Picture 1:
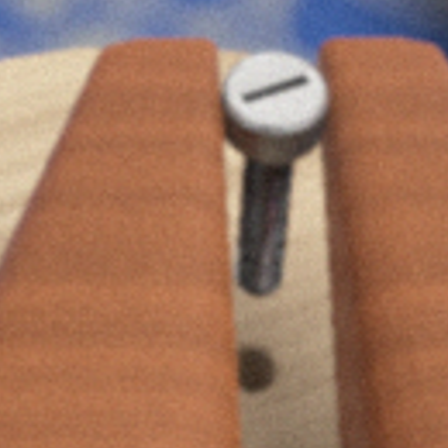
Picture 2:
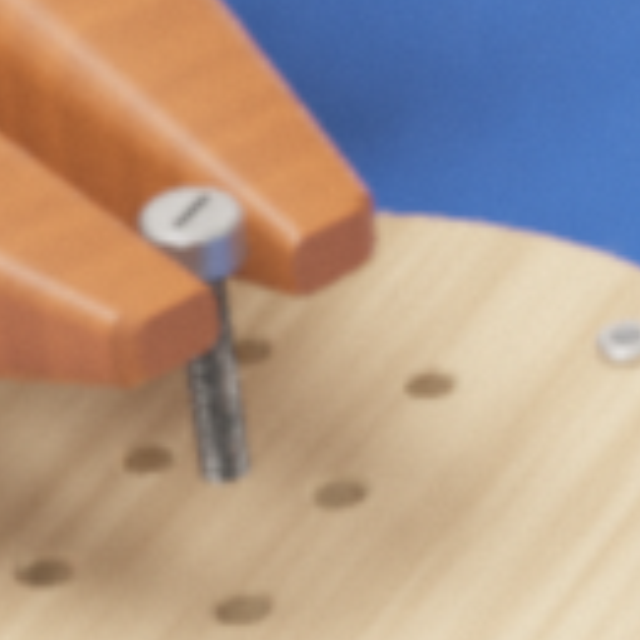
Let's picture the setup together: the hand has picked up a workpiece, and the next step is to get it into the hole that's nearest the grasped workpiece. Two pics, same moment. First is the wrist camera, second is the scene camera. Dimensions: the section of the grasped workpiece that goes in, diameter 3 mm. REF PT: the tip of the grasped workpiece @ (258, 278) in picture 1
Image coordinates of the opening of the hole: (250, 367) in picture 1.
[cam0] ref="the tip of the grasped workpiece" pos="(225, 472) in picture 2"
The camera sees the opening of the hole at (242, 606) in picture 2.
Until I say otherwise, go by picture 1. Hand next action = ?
It's lined up and straight, so guide it straight in.
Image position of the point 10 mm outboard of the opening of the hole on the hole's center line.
(259, 273)
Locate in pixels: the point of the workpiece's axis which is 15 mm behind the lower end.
(273, 115)
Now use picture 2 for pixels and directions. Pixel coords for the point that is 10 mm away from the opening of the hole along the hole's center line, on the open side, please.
(223, 461)
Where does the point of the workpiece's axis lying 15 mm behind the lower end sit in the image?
(195, 245)
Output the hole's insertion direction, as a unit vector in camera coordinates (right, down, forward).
[0.04, 0.83, 0.56]
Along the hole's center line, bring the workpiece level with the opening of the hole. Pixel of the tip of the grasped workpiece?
(243, 607)
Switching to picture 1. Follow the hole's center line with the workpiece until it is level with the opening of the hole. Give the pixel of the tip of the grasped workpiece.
(250, 365)
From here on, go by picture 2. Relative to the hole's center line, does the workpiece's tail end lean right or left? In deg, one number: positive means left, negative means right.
0
